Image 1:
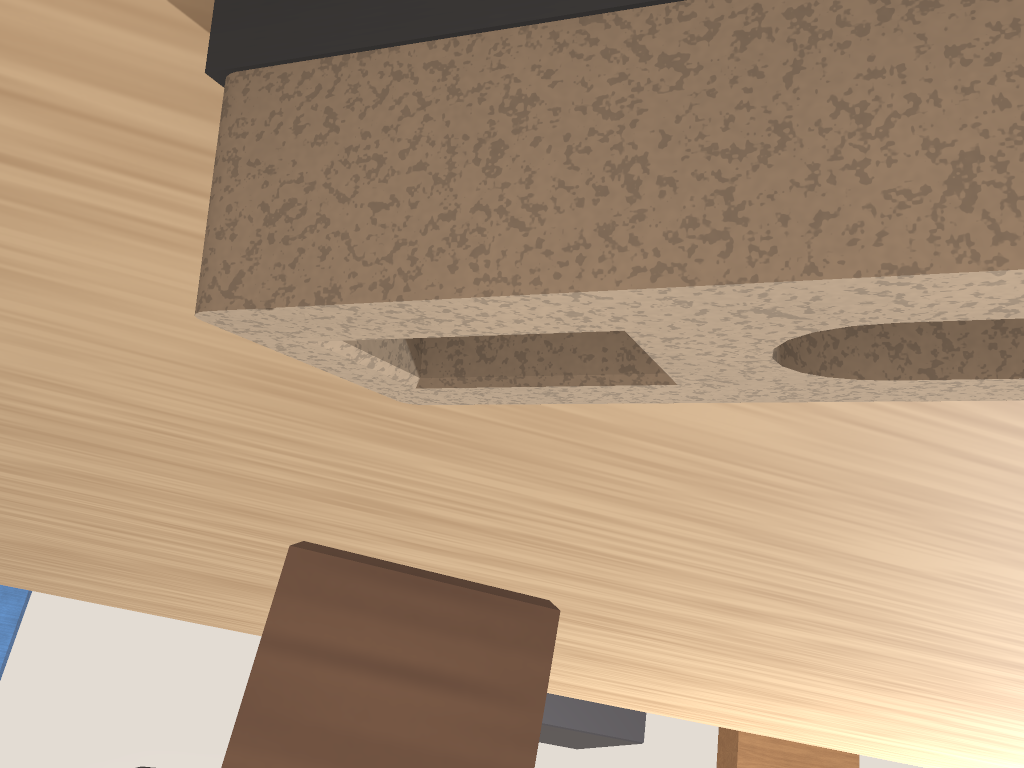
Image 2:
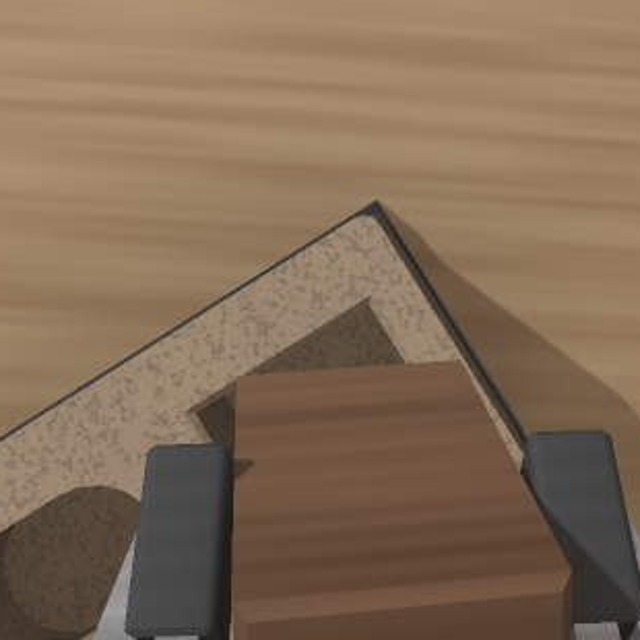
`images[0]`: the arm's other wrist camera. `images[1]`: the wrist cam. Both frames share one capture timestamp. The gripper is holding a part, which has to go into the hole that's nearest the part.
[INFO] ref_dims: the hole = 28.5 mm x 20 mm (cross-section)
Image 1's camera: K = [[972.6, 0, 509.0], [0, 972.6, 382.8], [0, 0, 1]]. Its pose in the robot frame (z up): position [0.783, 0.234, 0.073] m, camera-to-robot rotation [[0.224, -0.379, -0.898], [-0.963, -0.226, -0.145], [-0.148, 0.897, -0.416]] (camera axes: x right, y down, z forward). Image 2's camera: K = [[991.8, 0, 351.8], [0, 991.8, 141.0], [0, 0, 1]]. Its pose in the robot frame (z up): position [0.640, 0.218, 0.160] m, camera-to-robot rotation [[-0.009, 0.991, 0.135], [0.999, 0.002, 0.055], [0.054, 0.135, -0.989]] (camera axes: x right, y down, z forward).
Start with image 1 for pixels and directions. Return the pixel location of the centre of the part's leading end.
[419, 590]
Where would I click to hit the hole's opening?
[503, 364]
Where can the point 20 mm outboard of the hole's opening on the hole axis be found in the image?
[490, 568]
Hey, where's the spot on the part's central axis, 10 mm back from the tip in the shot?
[394, 694]
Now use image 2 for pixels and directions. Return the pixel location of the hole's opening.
[319, 423]
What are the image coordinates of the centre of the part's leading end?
[351, 432]
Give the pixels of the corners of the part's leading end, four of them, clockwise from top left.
[246, 380], [450, 365], [452, 482], [253, 499]
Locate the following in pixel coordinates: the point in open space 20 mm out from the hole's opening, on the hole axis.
[300, 459]
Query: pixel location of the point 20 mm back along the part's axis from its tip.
[373, 532]
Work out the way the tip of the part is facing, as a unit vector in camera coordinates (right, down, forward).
[-0.10, -0.18, 0.98]
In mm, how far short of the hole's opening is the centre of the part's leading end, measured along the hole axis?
22 mm
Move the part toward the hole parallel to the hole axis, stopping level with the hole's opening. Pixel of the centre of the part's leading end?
[364, 396]
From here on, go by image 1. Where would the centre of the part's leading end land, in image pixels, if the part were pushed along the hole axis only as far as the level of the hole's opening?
[437, 365]
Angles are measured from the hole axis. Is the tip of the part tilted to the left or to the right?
The tip is tilted to the right.
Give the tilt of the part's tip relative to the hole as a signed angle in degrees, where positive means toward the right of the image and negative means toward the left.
+8°
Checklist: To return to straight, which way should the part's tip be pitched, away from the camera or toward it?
The tip should be pitched 16° toward the camera.
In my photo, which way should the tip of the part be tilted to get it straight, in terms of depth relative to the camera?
Toward the camera
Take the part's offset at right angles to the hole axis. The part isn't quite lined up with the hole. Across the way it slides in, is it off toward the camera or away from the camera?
away
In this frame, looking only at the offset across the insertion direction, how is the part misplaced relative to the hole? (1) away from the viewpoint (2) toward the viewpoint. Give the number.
1
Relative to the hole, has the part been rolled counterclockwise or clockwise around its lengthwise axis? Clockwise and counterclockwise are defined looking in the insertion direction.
clockwise
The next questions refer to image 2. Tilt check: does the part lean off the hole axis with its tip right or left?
left
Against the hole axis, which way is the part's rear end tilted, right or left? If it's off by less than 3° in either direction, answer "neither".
right
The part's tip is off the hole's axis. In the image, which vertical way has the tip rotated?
Up
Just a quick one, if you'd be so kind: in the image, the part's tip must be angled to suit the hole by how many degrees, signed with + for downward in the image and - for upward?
+15°
